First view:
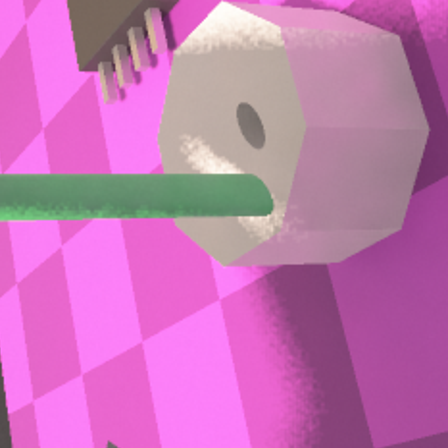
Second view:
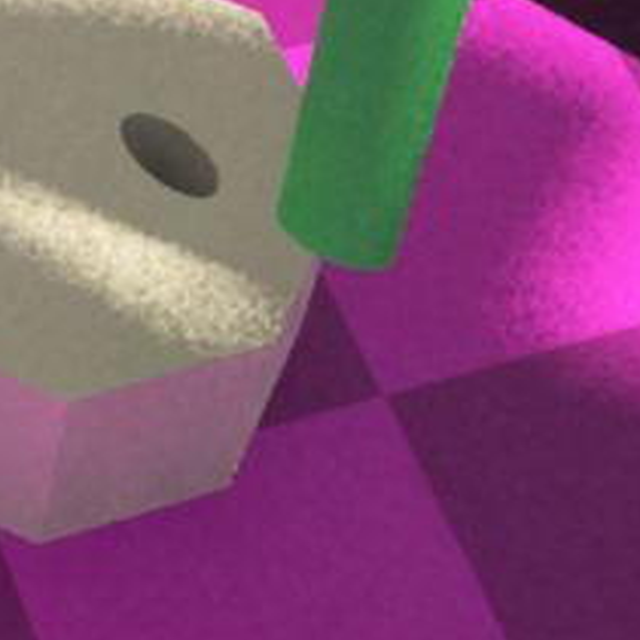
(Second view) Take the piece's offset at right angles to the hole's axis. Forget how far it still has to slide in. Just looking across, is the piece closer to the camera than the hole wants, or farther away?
closer
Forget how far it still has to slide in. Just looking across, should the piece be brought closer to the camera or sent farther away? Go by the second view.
farther away
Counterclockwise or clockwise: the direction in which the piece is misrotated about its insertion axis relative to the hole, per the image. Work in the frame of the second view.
counterclockwise
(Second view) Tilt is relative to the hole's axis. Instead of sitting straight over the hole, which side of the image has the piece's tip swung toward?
Right
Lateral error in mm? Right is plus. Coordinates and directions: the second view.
12.8 mm
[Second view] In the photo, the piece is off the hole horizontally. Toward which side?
The right side
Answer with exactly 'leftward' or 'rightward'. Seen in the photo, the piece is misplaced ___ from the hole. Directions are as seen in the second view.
rightward
